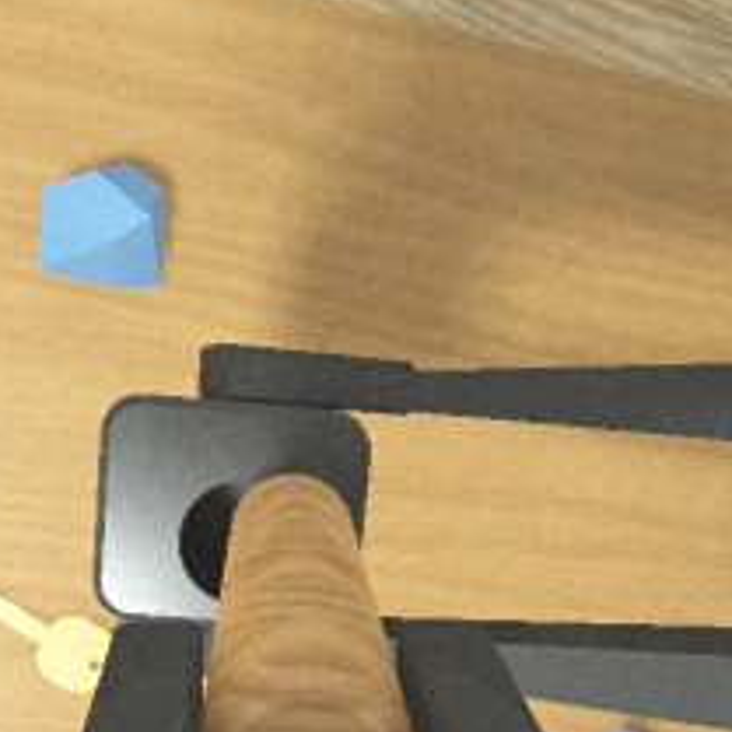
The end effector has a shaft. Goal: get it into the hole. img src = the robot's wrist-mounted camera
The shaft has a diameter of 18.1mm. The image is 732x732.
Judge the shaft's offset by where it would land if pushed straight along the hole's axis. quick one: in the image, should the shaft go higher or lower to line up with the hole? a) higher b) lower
b

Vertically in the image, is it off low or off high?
High

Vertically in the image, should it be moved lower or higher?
Lower

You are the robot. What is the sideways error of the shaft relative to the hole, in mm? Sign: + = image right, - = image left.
+8 mm

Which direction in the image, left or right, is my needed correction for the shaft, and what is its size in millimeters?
Left, 8 mm

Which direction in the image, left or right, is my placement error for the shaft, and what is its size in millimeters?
Right, 8 mm

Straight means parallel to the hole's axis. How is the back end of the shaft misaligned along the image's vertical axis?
Tilted down
